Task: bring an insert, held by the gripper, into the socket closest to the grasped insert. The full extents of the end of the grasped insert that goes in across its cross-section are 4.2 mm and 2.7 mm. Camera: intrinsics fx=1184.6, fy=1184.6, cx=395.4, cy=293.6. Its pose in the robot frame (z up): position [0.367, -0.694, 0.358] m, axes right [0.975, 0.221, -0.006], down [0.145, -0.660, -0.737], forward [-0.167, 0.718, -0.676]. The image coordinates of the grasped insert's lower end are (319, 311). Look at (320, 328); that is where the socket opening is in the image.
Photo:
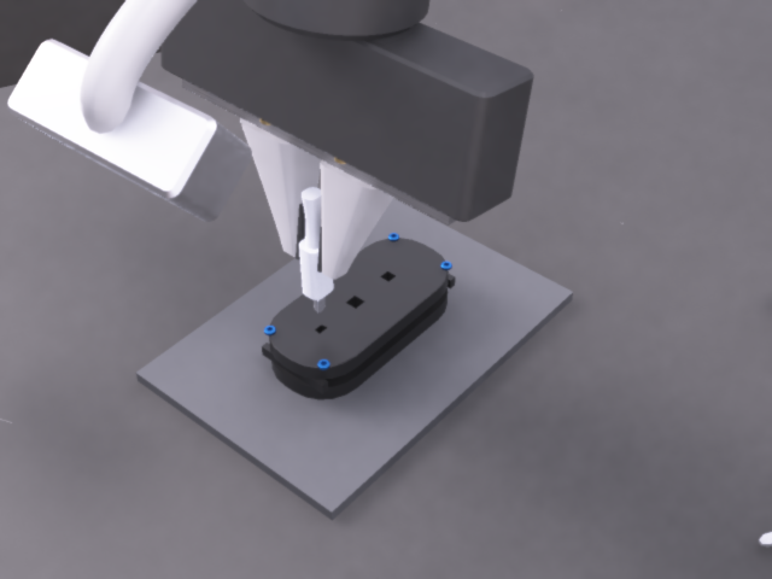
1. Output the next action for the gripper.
It's lined up and straight, so slide it straight in.
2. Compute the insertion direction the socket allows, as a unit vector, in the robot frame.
[0.00, 0.00, -1.00]
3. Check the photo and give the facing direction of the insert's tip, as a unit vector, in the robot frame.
[0.00, 0.00, -1.00]
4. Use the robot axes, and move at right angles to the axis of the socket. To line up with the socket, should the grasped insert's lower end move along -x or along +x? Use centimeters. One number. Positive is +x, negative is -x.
0.00
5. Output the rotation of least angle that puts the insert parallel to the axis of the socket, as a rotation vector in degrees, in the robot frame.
[0, 0, 0]
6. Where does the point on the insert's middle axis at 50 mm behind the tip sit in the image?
(312, 207)
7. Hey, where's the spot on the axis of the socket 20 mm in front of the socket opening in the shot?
(318, 290)
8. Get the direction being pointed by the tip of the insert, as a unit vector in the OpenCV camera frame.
[0.01, 0.74, 0.68]
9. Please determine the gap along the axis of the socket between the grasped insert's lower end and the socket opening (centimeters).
0.92 cm
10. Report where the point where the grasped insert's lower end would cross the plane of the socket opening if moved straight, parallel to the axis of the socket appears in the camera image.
(320, 328)
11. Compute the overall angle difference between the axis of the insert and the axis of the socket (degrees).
0°
